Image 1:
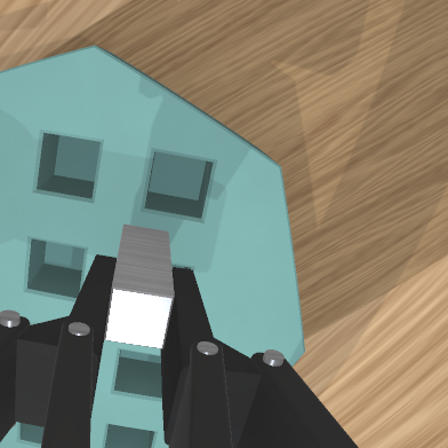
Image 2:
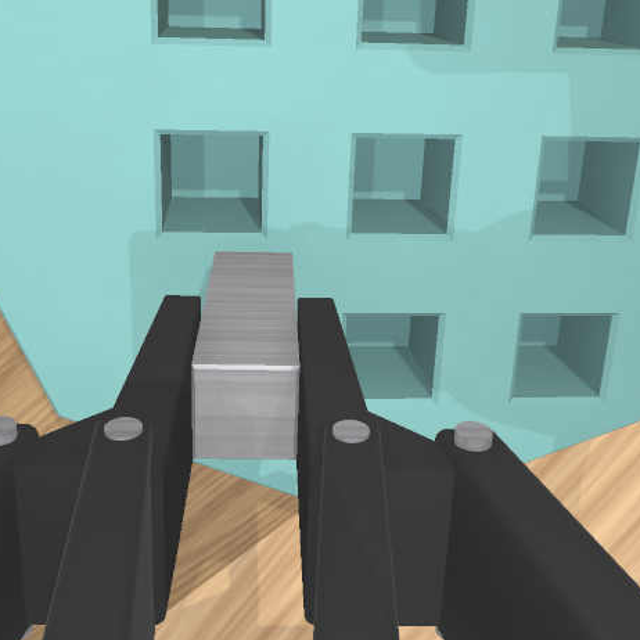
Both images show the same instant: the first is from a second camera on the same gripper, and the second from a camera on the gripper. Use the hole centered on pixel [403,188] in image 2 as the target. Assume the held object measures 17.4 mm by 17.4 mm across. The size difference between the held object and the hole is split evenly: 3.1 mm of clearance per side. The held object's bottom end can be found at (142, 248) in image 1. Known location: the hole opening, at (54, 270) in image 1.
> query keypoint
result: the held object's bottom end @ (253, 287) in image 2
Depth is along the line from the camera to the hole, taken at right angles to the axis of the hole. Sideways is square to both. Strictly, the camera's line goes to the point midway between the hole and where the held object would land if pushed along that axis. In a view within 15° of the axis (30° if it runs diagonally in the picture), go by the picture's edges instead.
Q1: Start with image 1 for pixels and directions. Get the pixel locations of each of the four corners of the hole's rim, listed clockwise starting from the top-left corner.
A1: (30, 239), (84, 249), (78, 299), (26, 289)
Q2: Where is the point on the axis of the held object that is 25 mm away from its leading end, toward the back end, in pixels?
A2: (140, 273)
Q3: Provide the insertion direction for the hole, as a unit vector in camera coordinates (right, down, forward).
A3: [0.01, -0.29, 0.96]
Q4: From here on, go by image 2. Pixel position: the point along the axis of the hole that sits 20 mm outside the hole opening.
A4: (421, 212)
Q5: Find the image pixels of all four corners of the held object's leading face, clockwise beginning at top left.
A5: (217, 252), (289, 254), (287, 320), (217, 319)
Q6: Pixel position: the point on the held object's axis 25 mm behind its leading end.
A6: (250, 332)
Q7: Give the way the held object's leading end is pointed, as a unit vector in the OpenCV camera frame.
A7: [-0.03, -0.31, 0.95]
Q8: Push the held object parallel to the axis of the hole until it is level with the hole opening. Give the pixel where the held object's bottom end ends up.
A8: (252, 270)
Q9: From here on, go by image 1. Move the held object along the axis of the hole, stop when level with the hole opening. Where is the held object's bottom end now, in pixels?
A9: (144, 239)
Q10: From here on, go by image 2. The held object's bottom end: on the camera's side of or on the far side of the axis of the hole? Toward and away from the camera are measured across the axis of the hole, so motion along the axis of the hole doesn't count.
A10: Far side
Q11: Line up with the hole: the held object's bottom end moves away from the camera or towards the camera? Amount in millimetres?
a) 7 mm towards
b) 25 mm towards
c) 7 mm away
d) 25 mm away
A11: a
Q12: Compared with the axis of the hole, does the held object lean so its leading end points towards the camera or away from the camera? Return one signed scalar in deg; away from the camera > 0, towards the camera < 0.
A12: 1
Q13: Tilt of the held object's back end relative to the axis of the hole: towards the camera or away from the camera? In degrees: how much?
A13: 1° towards
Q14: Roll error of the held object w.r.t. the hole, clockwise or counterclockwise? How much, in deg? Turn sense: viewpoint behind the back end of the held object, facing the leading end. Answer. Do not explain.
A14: 0°
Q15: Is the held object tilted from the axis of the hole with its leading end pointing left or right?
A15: Right
